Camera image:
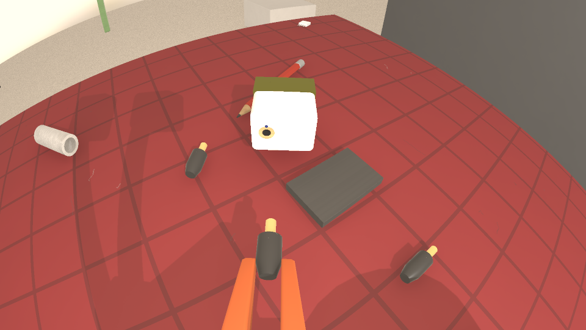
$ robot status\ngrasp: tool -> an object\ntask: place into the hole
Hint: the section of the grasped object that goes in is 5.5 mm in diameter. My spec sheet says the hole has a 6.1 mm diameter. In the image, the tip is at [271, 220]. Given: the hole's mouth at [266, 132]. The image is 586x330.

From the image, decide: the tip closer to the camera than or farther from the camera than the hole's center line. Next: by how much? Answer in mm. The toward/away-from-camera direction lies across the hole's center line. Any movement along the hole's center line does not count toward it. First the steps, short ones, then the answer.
Tip at [271, 220], hole at [266, 132]
Gap along the axis ≈ 66.3 mm
Pushed straight in, it lands at [275, 134]
Its miss has a component of 1.5 px farther from the camera
Scale that way ≈ 1.09 px/mm
Offset = 1.5 / 1.09 = 1.4 mm
Answer: Farther, 1.4 mm
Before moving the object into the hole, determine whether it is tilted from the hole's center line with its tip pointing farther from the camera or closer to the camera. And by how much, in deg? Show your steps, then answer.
Tip at [271, 220]
30 mm back along its center line: [267, 272]
If it were straight, that would be at [269, 274]
The difference has a component of 1.9 px closer to the camera
At about 0.66 px/mm, that's 1.9 / 0.66 = 2.9 mm
Its rear end leans asin(2.9 / 30) = 6° that way, so its tip points farther from the camera
Answer: Farther, 6 degrees
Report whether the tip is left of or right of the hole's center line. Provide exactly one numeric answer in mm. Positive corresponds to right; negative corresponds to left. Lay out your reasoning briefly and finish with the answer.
Tip at [271, 220], hole at [266, 132]
Gap along the axis ≈ 66.3 mm
Pushed straight in, it lands at [275, 134]
Its miss has a component of 8.8 px right
Scale that way ≈ 1.46 px/mm
Offset = 8.8 / 1.46 = 6.0 mm
Answer: 6.0
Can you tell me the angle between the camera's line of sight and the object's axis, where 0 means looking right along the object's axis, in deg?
55 degrees
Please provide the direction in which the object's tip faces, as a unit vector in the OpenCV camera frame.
[0.01, -0.67, 0.74]
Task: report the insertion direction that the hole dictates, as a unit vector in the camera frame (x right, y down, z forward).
[0.00, -0.74, 0.67]
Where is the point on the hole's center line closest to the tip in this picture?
[259, 218]
